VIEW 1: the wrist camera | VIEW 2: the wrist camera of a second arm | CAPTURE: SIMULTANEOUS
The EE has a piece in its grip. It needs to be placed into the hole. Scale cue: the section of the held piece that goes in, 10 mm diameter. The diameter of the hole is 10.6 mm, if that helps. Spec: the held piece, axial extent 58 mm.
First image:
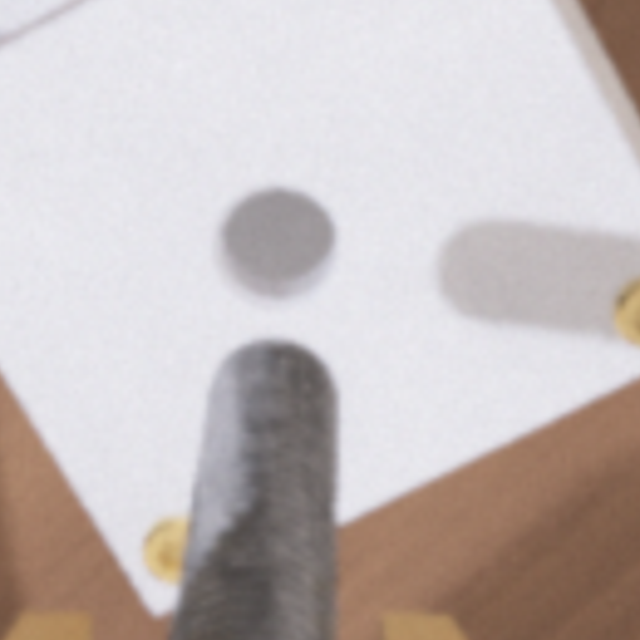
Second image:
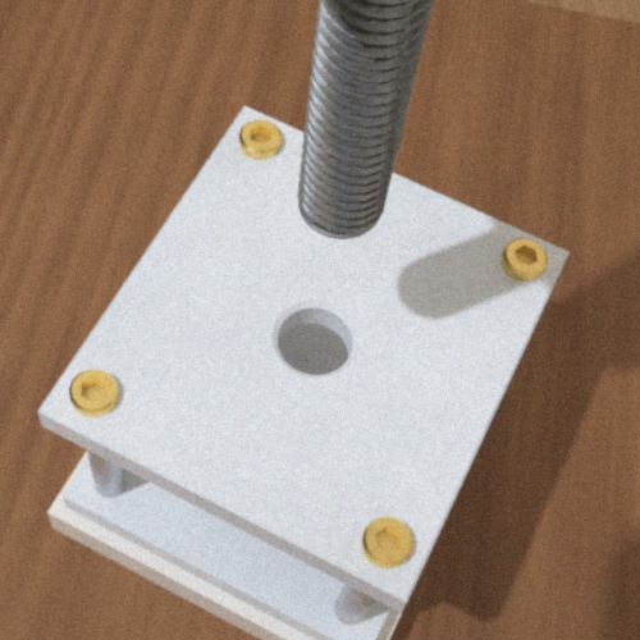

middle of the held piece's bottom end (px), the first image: [274, 395]
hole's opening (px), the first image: [279, 247]
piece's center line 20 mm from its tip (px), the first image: [262, 526]
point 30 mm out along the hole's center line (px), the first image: [280, 389]
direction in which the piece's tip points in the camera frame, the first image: [0.05, -0.23, 0.97]
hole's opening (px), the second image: [315, 338]
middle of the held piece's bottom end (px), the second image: [340, 204]
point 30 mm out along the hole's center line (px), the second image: [343, 216]
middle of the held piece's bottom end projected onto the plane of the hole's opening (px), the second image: [310, 337]
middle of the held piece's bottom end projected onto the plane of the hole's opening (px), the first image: [274, 242]
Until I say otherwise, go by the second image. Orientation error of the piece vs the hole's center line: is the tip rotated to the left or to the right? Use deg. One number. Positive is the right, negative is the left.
1
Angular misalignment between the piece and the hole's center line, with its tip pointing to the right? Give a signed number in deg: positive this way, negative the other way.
1
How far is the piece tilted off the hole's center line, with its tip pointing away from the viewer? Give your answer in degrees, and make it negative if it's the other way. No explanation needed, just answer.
2
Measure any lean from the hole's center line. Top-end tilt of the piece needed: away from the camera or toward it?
The top end needs tilting 2° away from the camera.
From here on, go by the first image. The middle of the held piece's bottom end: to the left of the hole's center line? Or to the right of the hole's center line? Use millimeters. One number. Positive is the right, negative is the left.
-0.5
